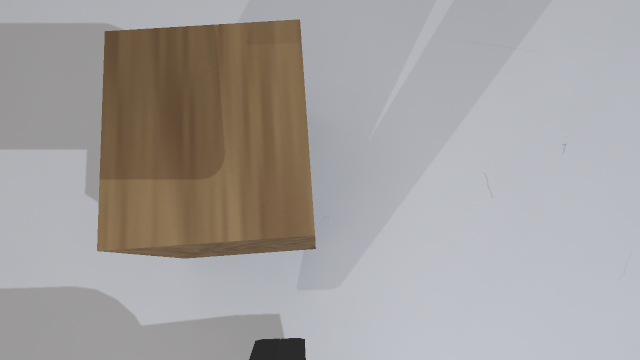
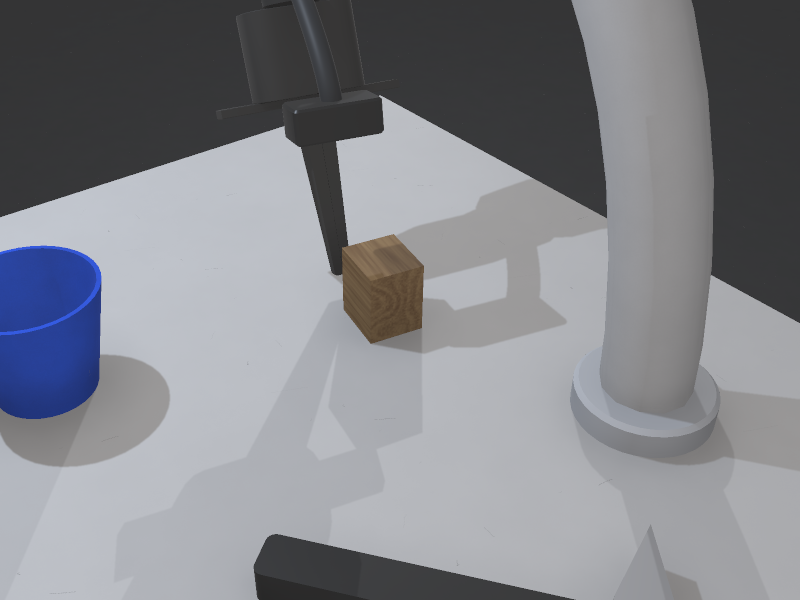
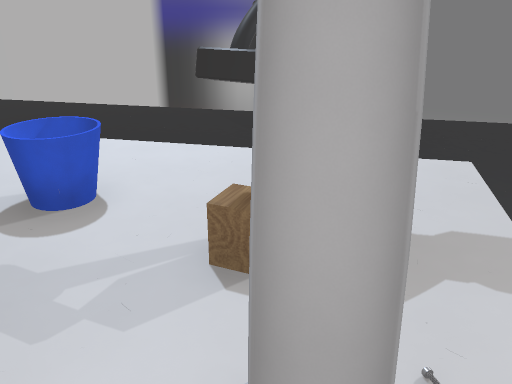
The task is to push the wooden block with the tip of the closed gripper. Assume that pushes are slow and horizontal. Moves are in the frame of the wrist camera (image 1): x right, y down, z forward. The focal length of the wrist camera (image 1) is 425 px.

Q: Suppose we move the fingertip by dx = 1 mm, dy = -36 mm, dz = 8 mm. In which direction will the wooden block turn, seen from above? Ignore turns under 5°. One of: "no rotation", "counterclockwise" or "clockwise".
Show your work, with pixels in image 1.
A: The push goes from [281, 348] to [286, 208].
In image 1, it goes mostly up.
The center of mass is at [231, 161]. Projected to the push's height, it's at [241, 174].
The push's line passes right of the center of mass.
Pushing up, right of the center of mass, turns it counterclockwise.
Answer: counterclockwise

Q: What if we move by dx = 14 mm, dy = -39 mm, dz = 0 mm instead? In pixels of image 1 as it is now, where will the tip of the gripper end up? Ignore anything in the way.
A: [334, 199]

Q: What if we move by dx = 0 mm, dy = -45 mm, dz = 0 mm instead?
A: [281, 178]

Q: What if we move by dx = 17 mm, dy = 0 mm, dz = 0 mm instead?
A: [344, 348]
